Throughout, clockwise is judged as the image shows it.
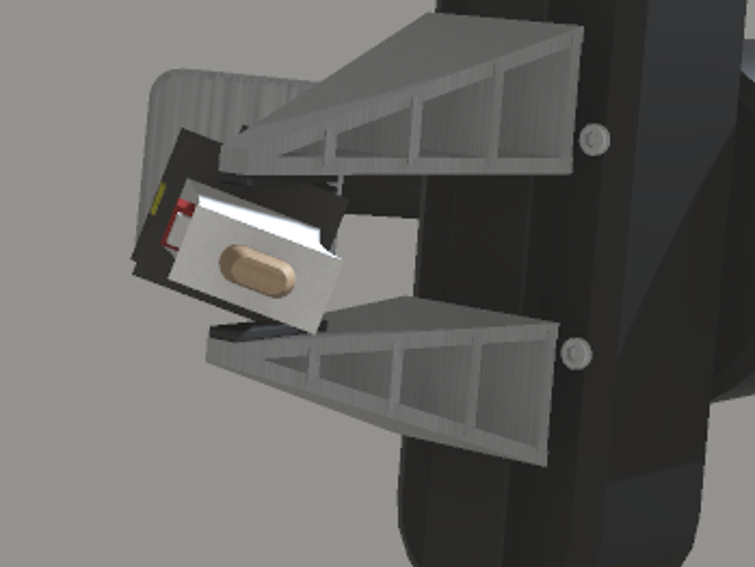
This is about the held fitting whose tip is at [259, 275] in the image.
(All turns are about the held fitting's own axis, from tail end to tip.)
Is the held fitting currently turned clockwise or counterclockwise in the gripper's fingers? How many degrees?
17° clockwise
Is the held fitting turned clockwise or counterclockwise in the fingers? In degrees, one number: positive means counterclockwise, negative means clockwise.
-17
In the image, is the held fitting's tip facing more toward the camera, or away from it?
Toward
